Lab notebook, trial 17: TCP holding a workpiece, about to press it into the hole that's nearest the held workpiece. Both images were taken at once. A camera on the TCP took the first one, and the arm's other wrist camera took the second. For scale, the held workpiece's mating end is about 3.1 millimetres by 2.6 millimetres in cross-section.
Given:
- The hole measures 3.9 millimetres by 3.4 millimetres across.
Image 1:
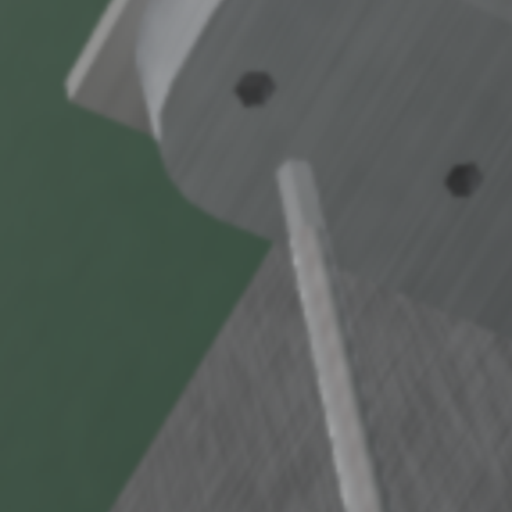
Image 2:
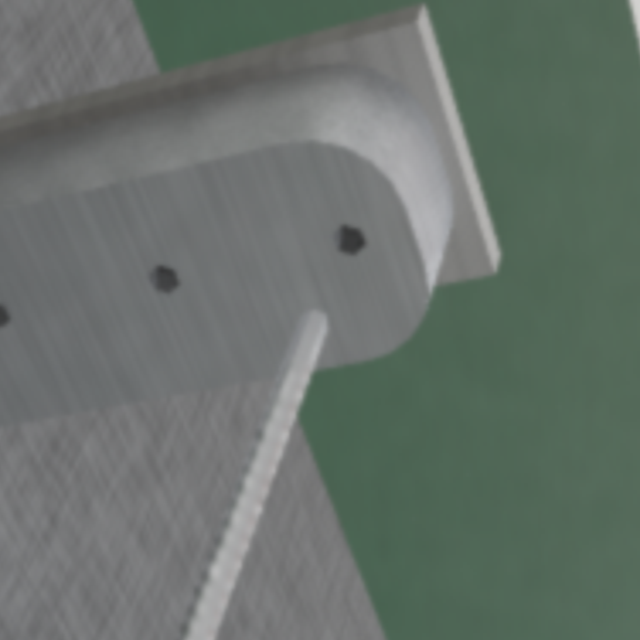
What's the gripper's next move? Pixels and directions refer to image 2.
Swing the workpiece's back end 5 deg farther from the camera, pivoting on its leading end. Roll it 11 deg counterclockwise, as seen from its back end. Shift the workpiece 0.5 mm right and 0.5 mm closer to the camera. Then push it straight in.
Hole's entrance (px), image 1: [255, 88]
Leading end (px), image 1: [294, 173]
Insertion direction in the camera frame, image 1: [-0.18, -0.33, 0.92]
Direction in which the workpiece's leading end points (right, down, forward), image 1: [-0.11, -0.38, 0.92]
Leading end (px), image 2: [314, 320]
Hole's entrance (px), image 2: [349, 240]
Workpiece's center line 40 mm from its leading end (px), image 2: [229, 546]
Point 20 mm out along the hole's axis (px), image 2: [310, 347]
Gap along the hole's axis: 14.9 mm
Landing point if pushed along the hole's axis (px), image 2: [343, 242]
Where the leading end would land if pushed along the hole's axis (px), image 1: [262, 91]
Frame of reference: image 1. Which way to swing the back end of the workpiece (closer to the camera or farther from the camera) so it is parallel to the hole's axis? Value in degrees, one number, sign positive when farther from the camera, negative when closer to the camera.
-1
